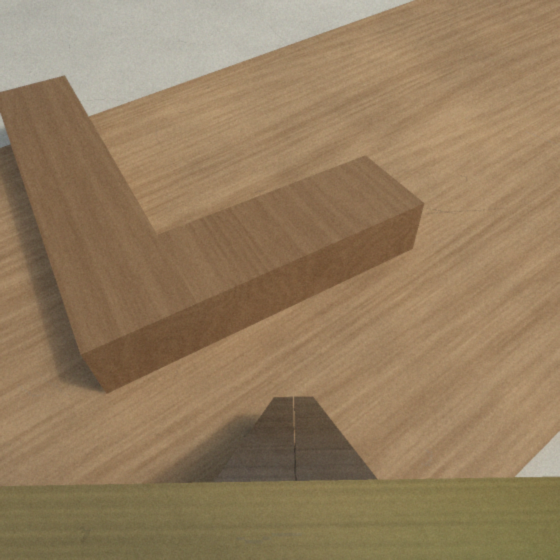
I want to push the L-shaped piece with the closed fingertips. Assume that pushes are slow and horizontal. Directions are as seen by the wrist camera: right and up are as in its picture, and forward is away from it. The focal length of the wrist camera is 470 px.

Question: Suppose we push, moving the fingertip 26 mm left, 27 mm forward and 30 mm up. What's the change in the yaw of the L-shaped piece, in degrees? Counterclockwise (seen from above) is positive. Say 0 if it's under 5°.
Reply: 0

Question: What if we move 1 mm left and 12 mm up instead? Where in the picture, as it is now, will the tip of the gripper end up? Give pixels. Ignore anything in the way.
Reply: [289, 368]
